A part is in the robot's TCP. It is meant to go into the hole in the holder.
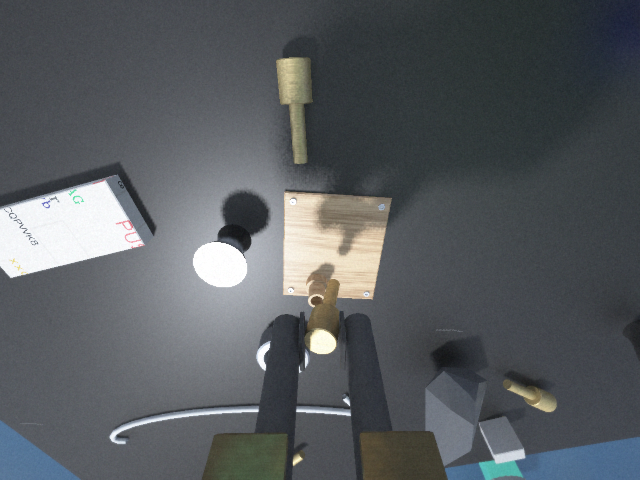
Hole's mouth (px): (316, 301)
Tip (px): (333, 284)
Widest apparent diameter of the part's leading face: 12 px
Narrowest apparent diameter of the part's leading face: 10 px
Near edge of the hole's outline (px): (316, 296)
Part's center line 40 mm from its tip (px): (322, 330)
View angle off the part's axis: 35°
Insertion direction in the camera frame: [0.00, -0.47, 0.89]
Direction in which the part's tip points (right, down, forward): [0.17, -0.43, 0.88]
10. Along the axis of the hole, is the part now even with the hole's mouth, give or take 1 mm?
Yes
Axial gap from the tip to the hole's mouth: 0.8 mm
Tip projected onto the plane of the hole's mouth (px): (333, 283)
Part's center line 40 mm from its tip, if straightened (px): (337, 332)
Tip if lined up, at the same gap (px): (316, 301)
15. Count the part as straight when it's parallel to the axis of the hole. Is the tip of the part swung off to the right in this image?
Yes.
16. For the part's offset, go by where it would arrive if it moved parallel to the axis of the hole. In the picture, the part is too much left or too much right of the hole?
Too much right
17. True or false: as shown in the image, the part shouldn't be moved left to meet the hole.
False
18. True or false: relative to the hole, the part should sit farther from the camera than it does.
True
